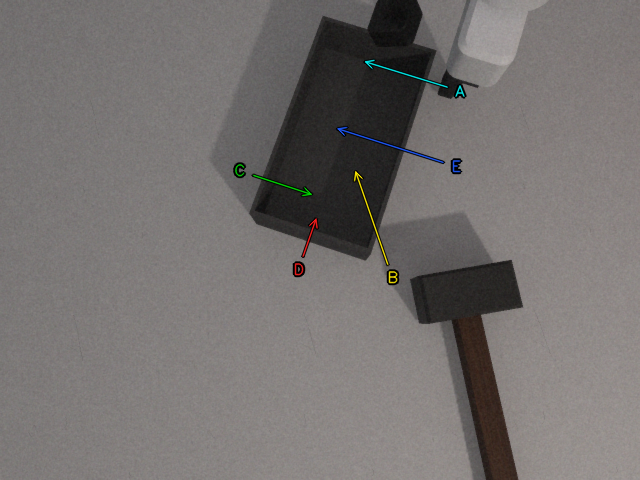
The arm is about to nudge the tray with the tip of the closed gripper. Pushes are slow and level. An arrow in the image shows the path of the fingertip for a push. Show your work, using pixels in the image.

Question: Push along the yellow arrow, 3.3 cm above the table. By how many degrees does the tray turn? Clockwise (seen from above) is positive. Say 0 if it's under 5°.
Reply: Center of mass: [344, 142]
Path: [387, 264] to [355, 172]
Looking along the push, its line passes 0.1 cm left of the center of mass.
The fingertip meets that side 54° from head-on, so it slides along it, and the force ends up left of the center of mass.
That turns it clockwise.
Answer: 13
